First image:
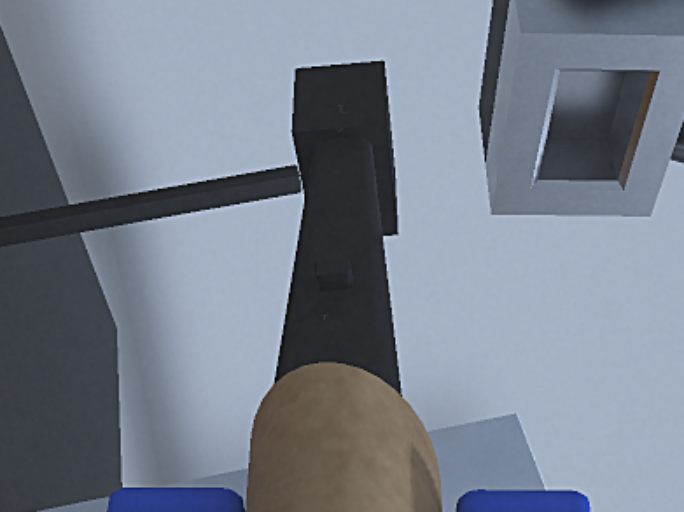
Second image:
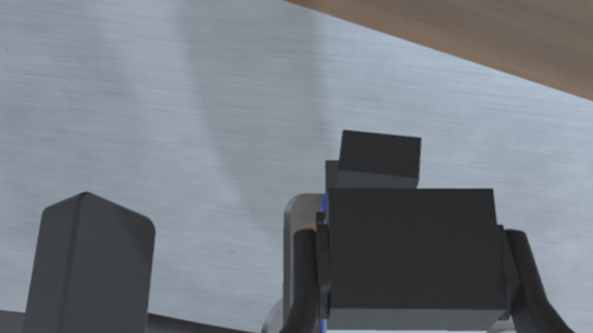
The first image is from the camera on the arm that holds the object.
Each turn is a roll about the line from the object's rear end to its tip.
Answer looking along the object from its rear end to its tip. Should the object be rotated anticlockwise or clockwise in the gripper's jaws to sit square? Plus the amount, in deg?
7° clockwise
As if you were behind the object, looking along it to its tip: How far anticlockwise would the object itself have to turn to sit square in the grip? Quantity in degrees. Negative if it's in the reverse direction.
-7
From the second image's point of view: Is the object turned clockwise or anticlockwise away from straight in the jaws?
clockwise
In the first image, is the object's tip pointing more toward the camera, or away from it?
away
